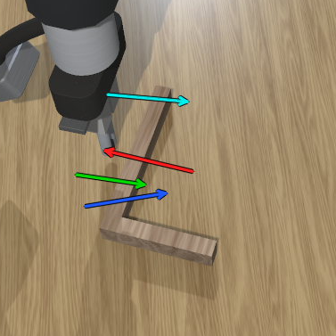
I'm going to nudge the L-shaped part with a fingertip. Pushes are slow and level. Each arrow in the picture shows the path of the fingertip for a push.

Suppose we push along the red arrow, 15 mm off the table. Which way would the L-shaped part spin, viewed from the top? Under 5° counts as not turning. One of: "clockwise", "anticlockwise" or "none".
anticlockwise
